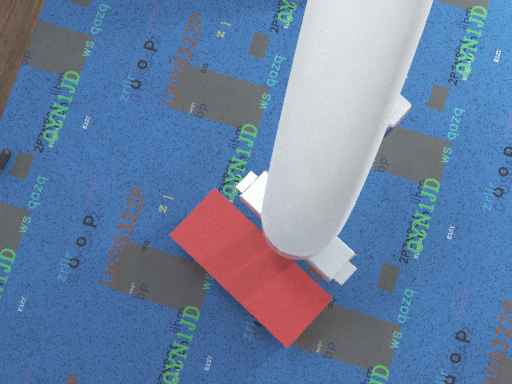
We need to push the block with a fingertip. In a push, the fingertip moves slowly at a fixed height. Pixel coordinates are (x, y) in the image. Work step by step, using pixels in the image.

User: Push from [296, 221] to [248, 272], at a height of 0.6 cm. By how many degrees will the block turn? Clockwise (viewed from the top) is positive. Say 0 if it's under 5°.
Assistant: Center of mass: [250, 268]
The line of the push goes through the center of mass.
That leaves almost no lever to turn it.
Answer: 0
